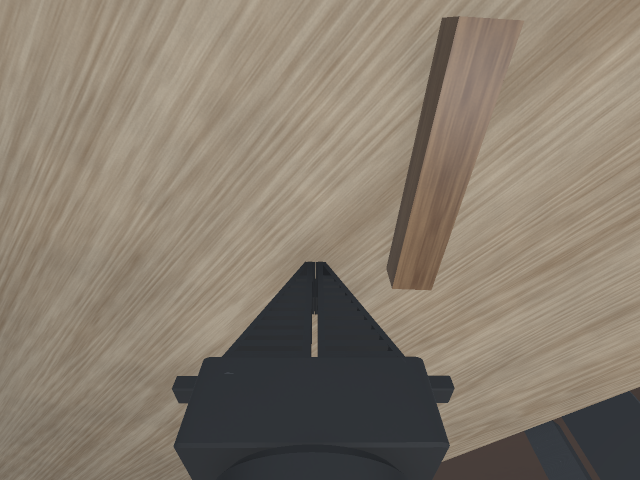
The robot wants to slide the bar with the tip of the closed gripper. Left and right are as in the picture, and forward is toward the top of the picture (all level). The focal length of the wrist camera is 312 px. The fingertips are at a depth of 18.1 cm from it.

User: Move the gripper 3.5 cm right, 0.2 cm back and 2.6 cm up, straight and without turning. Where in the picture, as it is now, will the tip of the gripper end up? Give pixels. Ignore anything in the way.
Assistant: (383, 306)

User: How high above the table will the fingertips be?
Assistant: 3.5 cm

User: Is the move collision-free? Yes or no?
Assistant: Yes

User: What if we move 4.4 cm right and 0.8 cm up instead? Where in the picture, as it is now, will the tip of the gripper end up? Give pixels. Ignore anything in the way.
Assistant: (394, 278)

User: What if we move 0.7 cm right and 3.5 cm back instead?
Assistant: (326, 312)
